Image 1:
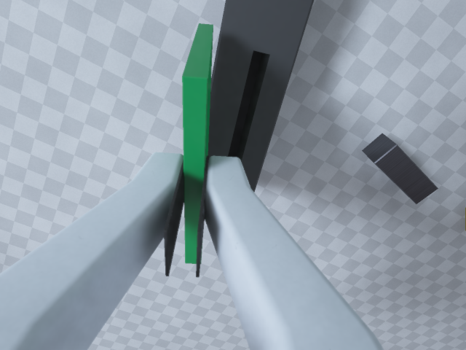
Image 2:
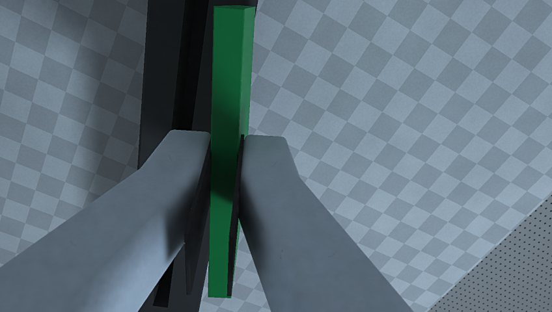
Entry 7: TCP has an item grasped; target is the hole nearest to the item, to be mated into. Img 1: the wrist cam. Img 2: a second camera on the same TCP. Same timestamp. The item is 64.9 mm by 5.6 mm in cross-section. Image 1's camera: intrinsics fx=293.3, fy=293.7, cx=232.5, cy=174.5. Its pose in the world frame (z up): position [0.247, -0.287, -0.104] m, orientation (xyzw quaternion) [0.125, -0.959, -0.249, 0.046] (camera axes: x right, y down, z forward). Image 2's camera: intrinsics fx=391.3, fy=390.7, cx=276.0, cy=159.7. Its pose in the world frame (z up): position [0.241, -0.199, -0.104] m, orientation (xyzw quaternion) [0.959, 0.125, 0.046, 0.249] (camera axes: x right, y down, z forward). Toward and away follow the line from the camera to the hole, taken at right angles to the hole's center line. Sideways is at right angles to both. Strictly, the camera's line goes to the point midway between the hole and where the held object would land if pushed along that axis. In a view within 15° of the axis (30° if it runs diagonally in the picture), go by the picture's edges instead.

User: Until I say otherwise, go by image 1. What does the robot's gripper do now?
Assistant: Tilt the item's back end 7° toward the viewer, pivoting on its leading end. Twist it 8° clockwise, as seen from its back end. Shift the item 18.5 mm to the right and 11.8 mm away from the viewer. Then slide it straight in.
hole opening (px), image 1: (243, 124)
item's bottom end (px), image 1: (203, 103)
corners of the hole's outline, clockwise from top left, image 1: (253, 50), (270, 54), (235, 183), (221, 180)
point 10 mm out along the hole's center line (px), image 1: (244, 131)
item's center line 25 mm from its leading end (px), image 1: (200, 130)
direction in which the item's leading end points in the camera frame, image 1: [-0.03, -0.60, 0.80]
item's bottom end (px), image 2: (242, 104)
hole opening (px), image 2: (189, 66)
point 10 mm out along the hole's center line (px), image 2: (184, 74)
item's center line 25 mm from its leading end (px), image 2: (236, 124)
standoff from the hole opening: 6.3 mm
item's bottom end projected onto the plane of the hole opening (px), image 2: (242, 97)
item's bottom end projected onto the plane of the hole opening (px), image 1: (204, 100)

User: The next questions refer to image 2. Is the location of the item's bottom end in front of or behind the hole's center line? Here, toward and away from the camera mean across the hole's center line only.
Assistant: behind

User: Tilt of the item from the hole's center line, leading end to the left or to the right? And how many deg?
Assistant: right, 3°

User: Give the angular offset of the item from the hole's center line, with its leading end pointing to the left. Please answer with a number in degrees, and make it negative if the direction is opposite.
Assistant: -3
